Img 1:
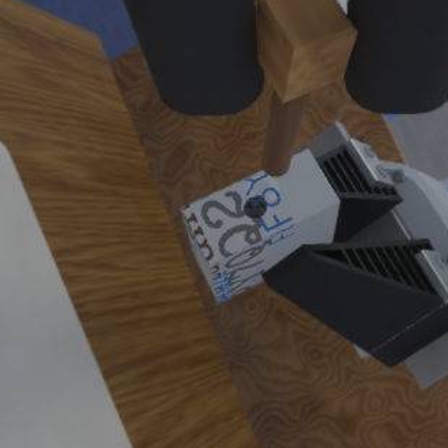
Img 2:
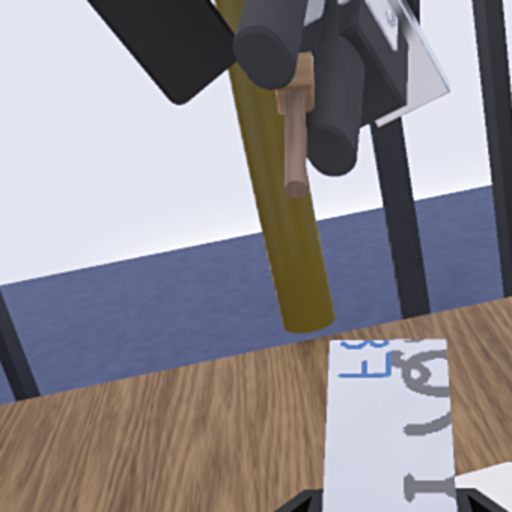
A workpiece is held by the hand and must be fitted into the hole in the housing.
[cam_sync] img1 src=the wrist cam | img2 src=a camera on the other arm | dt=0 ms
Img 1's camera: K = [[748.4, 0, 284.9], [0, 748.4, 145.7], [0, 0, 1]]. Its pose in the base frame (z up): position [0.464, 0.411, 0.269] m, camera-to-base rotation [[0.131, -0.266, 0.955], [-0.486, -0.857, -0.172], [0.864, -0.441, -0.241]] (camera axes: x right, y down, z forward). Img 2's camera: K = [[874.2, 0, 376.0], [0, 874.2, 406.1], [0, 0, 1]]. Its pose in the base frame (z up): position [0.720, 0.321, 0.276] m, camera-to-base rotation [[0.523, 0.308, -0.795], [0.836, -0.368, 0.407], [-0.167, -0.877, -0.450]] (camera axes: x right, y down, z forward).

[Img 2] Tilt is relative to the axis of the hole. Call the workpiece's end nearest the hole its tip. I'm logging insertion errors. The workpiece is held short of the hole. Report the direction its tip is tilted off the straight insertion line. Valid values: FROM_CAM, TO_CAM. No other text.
FROM_CAM
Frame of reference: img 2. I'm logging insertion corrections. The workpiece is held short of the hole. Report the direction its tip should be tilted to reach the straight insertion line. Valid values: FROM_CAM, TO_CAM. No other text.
TO_CAM
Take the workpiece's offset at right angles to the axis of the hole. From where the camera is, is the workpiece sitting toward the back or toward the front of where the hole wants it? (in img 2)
back
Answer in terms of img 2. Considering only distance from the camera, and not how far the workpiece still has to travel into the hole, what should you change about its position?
Move it closer to the camera
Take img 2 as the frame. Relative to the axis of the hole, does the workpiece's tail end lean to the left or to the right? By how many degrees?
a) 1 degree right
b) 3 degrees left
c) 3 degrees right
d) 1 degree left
b
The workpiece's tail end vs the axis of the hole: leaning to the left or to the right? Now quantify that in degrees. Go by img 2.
Left, 3 degrees
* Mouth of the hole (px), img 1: [254, 207]
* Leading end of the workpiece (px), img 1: [275, 163]
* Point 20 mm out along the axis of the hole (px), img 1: [252, 168]
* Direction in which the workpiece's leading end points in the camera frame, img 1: [-0.10, 0.44, 0.89]
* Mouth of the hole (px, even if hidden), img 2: [388, 419]
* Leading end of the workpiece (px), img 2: [295, 189]
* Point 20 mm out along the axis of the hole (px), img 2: [387, 319]
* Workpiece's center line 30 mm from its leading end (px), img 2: [295, 87]
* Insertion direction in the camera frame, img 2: [0.00, 0.80, -0.61]
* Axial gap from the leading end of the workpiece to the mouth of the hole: 57.0 mm
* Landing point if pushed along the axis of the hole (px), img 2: [274, 435]
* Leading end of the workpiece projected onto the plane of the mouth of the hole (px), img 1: [275, 279]
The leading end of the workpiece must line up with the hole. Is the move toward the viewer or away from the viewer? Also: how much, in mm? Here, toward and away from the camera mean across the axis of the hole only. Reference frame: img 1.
Away, 17.0 mm
